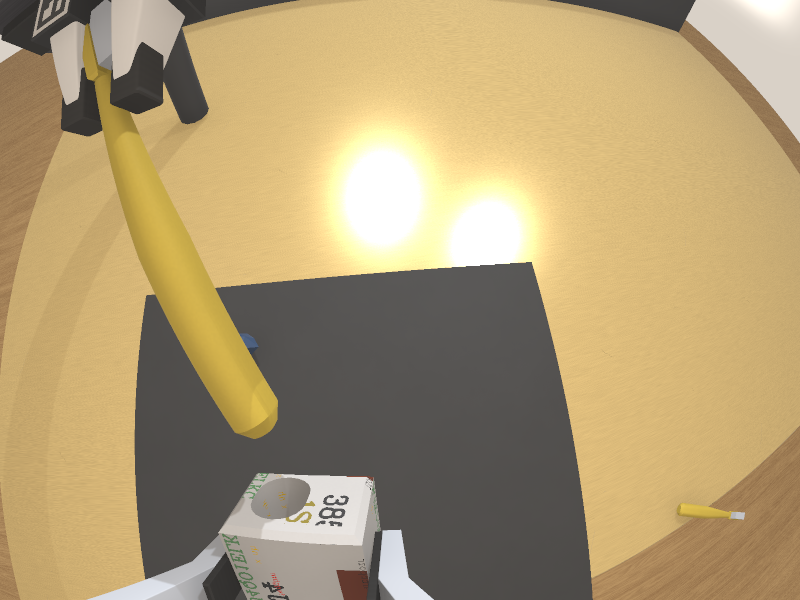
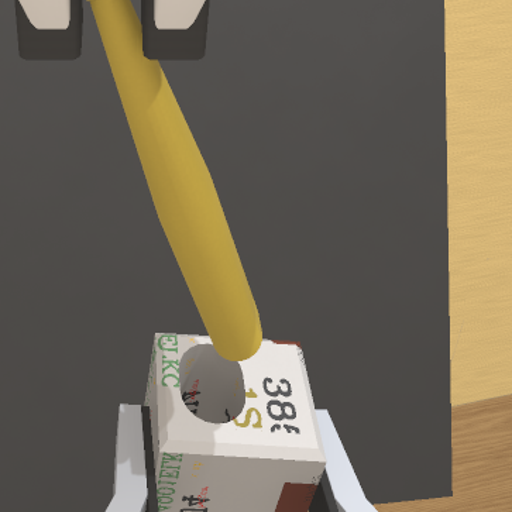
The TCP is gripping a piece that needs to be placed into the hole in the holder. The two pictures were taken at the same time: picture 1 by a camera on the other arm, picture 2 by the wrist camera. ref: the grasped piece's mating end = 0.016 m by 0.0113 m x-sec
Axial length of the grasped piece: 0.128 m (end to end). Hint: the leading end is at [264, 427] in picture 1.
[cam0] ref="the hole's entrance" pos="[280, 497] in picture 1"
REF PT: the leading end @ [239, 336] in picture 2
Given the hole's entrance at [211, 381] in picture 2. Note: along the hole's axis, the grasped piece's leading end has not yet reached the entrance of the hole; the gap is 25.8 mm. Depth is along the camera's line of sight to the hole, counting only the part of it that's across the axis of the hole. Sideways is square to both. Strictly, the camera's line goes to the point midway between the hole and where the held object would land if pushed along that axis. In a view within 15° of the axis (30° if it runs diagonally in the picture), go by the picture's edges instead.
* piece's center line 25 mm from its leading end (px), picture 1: [212, 342]
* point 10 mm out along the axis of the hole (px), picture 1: [274, 469]
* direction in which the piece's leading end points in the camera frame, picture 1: [0.43, 0.88, 0.20]
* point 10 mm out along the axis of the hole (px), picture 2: [217, 357]
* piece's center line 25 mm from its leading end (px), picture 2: [214, 273]
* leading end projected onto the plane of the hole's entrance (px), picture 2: [223, 401]
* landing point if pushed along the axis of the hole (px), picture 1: [283, 507]
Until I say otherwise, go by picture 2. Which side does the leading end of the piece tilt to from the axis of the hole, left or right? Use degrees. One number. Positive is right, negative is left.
18
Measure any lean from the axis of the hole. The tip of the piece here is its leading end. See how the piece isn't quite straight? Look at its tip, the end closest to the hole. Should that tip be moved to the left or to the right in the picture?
Left
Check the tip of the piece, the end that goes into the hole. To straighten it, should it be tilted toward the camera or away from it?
Toward the camera
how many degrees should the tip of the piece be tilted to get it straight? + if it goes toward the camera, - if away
+12°
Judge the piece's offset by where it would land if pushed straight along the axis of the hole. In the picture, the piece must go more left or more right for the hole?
More left
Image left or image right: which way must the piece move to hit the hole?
Image left
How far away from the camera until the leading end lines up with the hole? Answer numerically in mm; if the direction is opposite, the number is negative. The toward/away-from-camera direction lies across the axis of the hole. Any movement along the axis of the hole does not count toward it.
4.1
